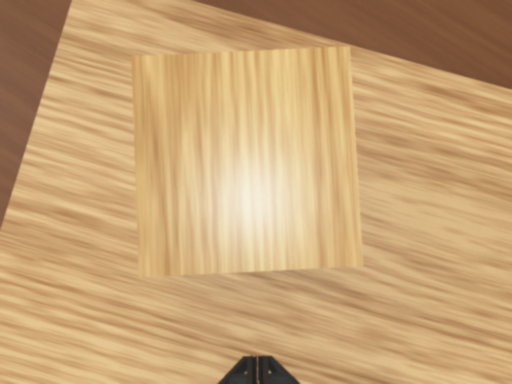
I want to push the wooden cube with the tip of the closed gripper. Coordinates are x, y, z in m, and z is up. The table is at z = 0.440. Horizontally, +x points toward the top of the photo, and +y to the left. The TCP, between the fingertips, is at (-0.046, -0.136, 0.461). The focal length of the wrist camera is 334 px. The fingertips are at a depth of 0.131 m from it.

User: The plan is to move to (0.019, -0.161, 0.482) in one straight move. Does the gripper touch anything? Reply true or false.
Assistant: true
